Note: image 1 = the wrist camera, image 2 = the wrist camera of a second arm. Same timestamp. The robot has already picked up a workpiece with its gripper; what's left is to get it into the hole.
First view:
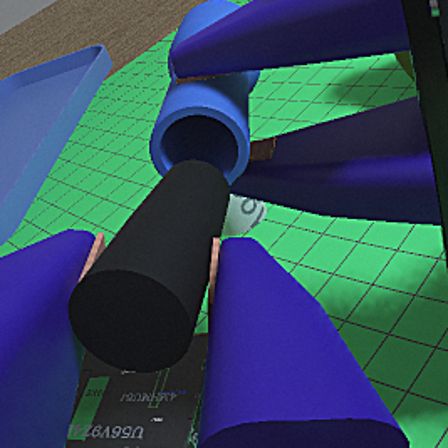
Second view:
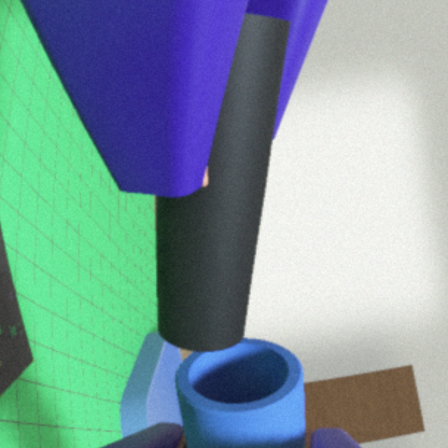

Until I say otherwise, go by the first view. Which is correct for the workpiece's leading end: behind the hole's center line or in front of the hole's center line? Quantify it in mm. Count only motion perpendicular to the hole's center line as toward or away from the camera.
behind, 5.4 mm
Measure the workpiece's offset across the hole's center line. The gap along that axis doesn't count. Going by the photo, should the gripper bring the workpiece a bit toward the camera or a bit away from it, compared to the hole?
A bit toward the camera, 5.4 mm.
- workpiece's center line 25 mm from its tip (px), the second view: (213, 155)
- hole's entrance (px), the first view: (198, 150)
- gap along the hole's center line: 6.1 mm
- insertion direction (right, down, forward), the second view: [0.00, 0.93, 0.36]
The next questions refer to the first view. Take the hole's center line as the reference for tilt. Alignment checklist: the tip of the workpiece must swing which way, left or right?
left
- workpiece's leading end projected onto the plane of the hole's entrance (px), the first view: (198, 176)
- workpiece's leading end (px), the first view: (195, 192)
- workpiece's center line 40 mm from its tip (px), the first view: (134, 311)
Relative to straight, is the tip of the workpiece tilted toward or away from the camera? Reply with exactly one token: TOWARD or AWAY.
AWAY
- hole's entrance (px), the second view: (238, 371)
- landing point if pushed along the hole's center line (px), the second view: (205, 363)
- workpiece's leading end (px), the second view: (201, 329)
